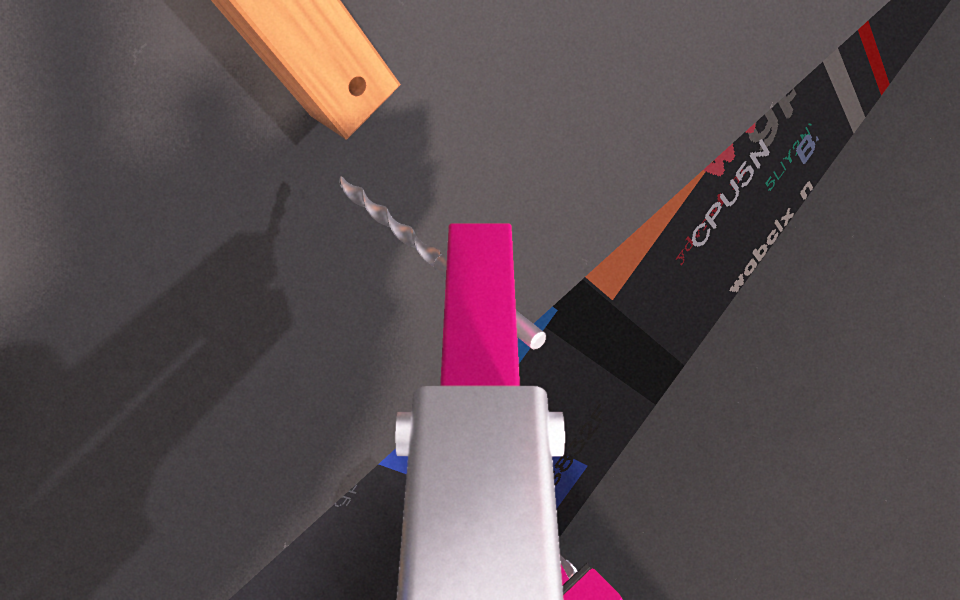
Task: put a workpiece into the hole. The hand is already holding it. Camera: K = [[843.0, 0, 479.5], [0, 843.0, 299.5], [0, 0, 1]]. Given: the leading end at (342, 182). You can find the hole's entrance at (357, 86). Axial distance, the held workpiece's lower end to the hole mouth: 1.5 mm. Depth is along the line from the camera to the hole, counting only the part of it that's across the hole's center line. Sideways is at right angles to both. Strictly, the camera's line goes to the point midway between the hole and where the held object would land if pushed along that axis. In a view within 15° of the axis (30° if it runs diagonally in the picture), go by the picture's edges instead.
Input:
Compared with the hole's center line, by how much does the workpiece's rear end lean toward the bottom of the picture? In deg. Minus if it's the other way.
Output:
2
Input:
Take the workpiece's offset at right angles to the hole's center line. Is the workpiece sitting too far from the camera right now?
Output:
Yes
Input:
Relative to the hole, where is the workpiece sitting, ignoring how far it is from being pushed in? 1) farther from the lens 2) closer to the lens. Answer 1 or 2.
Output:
1
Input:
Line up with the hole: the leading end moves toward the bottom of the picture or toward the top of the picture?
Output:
up
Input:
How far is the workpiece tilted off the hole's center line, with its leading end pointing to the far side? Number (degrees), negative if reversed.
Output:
-6
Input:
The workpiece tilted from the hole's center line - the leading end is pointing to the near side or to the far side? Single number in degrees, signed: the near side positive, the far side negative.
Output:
6
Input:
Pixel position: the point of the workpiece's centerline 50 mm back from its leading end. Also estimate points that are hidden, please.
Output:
(512, 319)
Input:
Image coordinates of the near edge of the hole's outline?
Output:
(350, 81)
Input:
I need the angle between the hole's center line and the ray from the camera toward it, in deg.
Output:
34°
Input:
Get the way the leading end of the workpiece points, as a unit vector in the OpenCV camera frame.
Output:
[-0.63, -0.52, 0.58]
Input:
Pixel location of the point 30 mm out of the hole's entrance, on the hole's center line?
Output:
(449, 138)
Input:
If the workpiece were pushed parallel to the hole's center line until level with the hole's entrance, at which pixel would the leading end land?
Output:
(339, 180)
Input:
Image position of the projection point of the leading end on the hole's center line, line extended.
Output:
(361, 88)
